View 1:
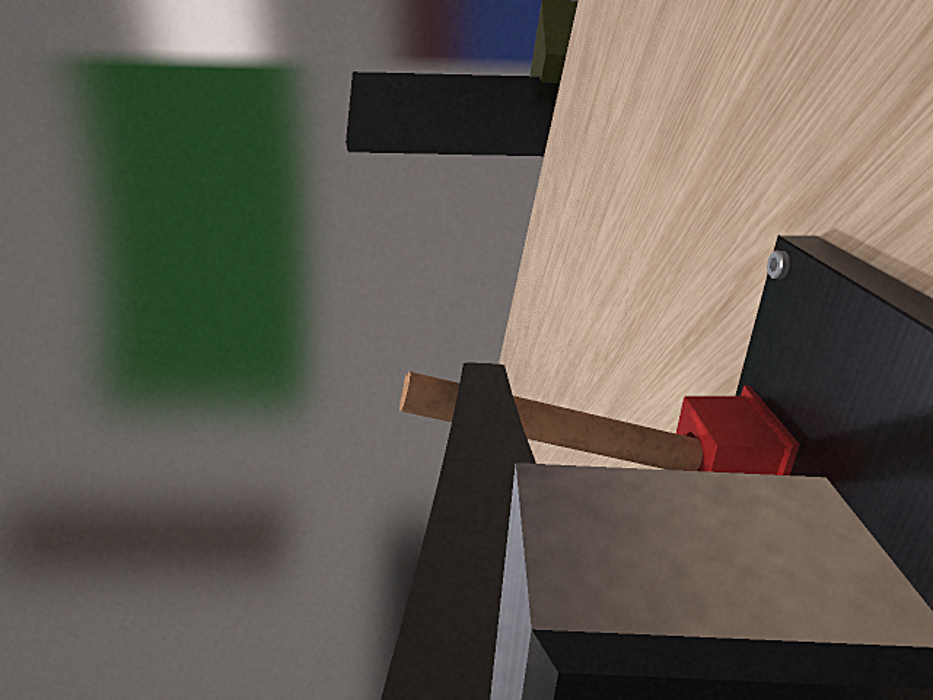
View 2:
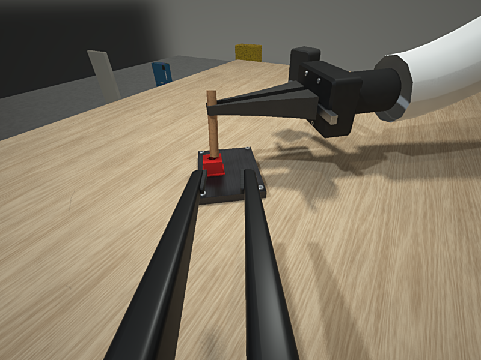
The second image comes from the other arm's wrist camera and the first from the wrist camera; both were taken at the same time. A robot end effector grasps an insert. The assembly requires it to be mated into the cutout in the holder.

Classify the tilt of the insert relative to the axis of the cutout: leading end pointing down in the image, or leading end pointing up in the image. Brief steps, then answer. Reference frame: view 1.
Leading end at [691, 456]
50 mm back along its center line: [496, 412]
If it were straight, that would be at [484, 455]
The difference has a component of 41.8 px up in the image
At about 4.35 px/mm, that's 41.8 / 4.35 = 9.6 mm
Its tail end leans asin(9.6 / 50) = 11° that way, so its leading end points down in the image
Answer: down
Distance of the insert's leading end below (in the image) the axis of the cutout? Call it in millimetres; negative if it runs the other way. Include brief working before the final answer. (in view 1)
Leading end at [691, 456], cutout at [691, 450]
Gap along the axis ≈ 1.4 mm
Pushed straight in, it lands at [696, 456]
Its miss has a component of 5.6 px down in the image
Scale that way ≈ 4.15 px/mm
Offset = 5.6 / 4.15 = 1.3 mm
Answer: 1.3
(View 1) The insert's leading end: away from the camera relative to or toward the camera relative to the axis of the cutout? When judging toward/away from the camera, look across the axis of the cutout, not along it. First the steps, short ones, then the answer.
View 1: leading end at [691, 456], cutout at [691, 450]
View 2: leading end at [215, 156], cutout at [212, 158]
Let g be the gap along the axis, d the offset away from view 1's camera, and s the offset downward in view 1
s ≈ 1.3 mm
In view 1 it looks 0.1 mm out along the axis: 0.93 g + 0.37 d = 0.1
In view 2 it looks 3.5 mm across the axis (right is positive): -0.81 d + 0.59 s = 3.5
Solving: g = 1.4 mm, d = -3.4 mm
Answer: toward
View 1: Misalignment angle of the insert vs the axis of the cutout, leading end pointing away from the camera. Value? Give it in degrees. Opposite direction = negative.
12
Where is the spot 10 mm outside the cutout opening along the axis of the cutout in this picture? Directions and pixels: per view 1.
[651, 450]
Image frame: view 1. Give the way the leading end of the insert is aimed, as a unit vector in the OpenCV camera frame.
[0.95, 0.23, 0.20]
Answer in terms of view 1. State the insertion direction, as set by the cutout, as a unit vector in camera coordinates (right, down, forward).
[1.00, 0.01, 0.03]
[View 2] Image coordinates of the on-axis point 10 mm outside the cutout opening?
[211, 150]
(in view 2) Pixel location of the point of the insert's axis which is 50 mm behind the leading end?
[213, 111]
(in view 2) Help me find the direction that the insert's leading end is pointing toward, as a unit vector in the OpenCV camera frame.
[0.01, 0.93, 0.36]
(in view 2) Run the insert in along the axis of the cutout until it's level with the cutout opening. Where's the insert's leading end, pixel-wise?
[215, 157]
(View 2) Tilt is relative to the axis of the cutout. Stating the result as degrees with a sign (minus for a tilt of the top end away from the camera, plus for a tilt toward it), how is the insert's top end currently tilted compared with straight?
-16°
